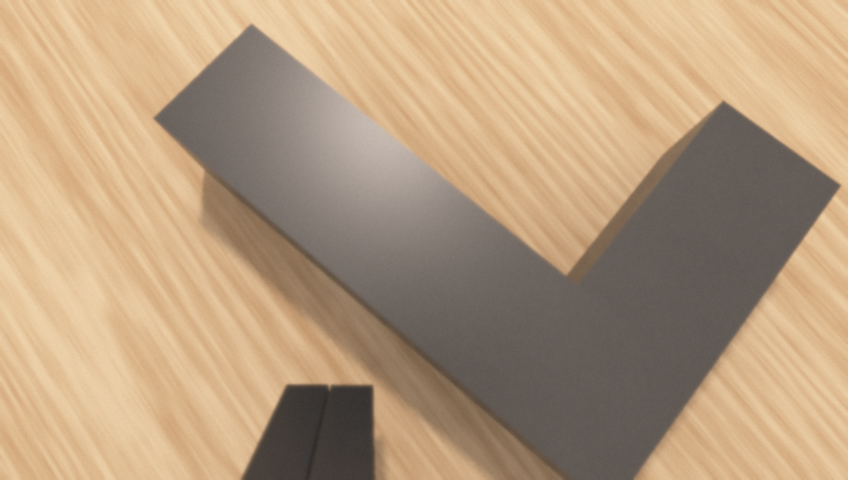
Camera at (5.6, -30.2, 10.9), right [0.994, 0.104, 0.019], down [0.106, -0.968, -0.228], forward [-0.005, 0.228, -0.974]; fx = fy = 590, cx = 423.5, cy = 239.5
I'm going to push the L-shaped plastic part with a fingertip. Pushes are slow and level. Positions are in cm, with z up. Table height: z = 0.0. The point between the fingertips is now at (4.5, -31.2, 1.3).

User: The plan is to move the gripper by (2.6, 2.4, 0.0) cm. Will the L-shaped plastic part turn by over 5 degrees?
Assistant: Yes.
